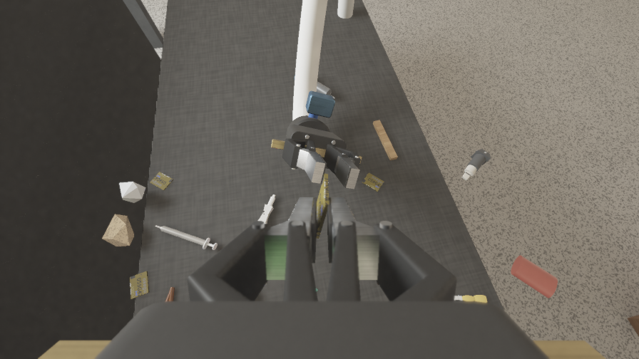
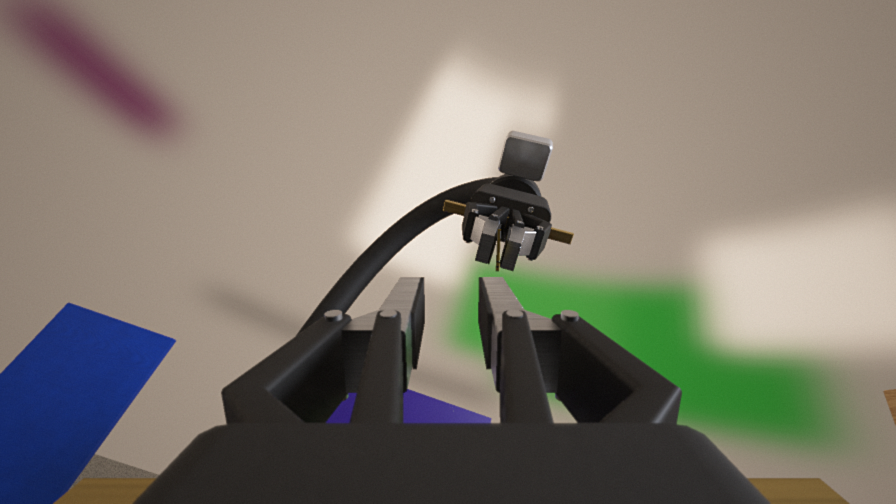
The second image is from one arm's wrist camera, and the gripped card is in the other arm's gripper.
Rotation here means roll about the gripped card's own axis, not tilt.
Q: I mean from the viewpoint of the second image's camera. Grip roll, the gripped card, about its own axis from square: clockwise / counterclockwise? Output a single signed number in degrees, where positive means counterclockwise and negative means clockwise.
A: 12.9
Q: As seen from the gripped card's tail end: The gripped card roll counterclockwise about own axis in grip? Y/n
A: No
